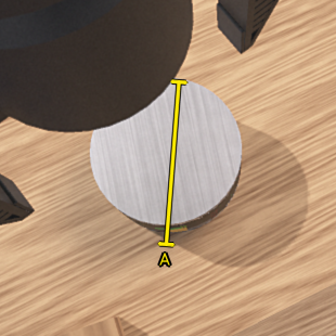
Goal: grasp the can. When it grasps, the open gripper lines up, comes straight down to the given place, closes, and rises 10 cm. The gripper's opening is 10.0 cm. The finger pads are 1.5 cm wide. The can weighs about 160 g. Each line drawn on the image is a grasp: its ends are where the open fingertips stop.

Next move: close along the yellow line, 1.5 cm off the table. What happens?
It's held firmly, and lifts cleanly.
